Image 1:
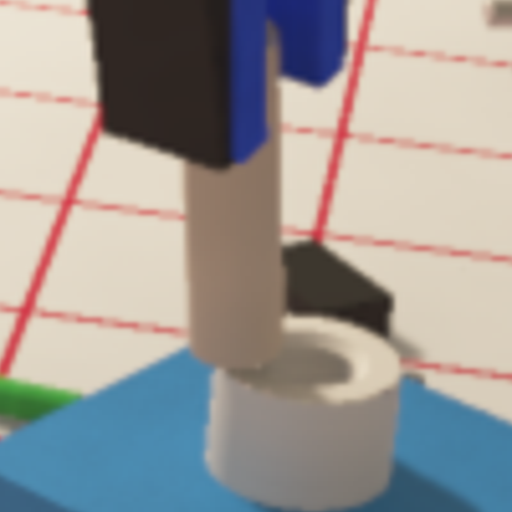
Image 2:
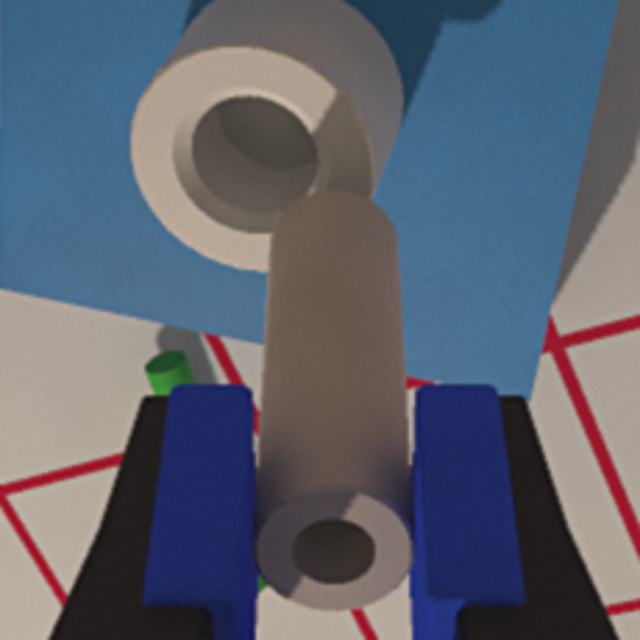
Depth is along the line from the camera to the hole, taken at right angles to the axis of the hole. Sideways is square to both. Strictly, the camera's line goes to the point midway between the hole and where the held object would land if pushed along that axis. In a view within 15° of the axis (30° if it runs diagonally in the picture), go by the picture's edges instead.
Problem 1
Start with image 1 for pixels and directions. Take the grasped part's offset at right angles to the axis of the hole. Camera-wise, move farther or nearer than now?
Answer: Farther
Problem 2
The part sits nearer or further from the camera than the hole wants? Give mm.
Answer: Nearer, 6 mm.
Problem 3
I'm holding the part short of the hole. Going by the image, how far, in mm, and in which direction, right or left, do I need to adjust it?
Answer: 12 mm, right
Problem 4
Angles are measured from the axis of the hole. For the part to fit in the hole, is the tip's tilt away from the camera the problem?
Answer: Yes
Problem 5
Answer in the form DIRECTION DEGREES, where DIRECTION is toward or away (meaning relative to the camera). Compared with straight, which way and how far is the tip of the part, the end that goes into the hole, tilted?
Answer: away 10
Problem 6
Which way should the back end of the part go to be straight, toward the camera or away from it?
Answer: Away from the camera, by 10°.
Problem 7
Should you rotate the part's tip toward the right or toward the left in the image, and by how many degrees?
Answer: Toward the left, 6°
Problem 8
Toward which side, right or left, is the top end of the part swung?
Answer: left
